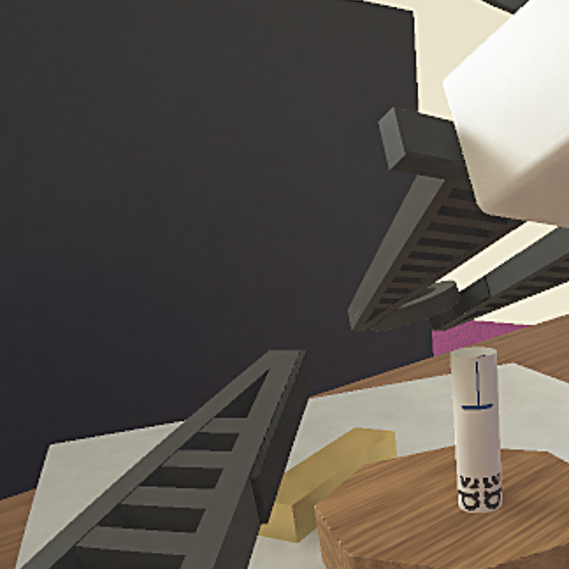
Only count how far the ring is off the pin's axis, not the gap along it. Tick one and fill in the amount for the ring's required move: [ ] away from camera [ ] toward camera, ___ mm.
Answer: Toward camera, 23.5 mm
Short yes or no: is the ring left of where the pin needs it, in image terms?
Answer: Yes
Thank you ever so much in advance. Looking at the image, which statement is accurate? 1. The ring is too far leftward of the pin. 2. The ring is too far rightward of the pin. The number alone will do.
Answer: 1
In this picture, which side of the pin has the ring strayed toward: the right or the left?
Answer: It has strayed toward the left.
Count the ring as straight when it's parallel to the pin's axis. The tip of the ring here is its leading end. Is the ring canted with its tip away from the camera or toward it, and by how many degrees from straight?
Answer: Tip away from the camera, 2°
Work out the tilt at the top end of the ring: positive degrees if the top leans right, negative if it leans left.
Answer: -15°
